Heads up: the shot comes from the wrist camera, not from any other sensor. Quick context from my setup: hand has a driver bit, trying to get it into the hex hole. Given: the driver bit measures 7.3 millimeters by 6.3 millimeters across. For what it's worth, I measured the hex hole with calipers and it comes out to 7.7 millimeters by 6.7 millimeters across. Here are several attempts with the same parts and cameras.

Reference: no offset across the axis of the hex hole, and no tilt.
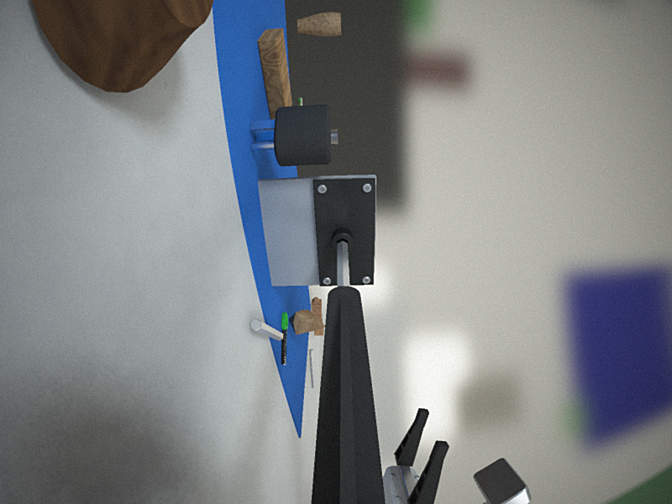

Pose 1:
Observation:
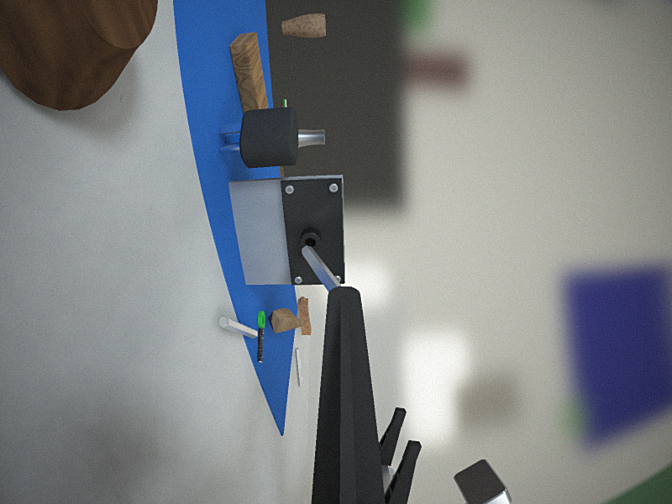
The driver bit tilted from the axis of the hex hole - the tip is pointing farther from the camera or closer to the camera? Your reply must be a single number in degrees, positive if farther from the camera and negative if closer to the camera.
5

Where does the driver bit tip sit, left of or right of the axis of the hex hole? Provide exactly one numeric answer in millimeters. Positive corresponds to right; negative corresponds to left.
-1
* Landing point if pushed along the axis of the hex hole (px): [307, 243]
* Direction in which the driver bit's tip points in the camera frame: [-0.37, -0.41, 0.83]

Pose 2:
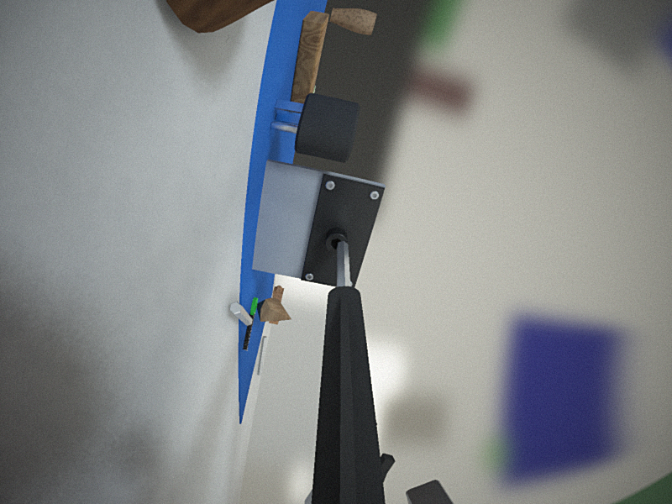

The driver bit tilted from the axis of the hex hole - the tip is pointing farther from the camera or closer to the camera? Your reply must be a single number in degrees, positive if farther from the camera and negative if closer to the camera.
1

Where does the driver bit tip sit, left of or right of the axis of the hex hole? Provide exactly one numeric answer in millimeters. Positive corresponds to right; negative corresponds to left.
4
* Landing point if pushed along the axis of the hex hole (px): [342, 245]
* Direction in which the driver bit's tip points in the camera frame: [0.01, -0.46, 0.89]
